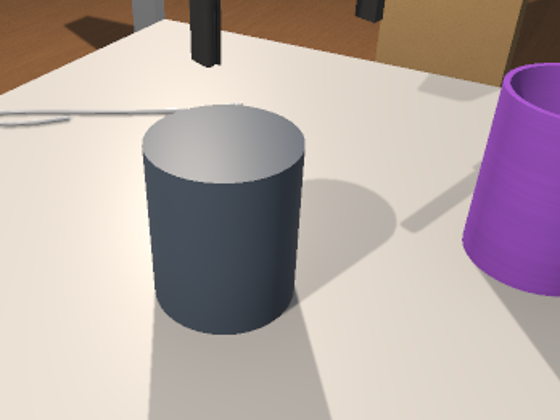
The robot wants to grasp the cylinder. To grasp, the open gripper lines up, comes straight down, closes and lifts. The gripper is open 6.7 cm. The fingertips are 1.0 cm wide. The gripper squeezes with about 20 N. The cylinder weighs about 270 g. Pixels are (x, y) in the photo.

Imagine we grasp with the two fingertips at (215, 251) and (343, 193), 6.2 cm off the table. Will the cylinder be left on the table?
Yes.
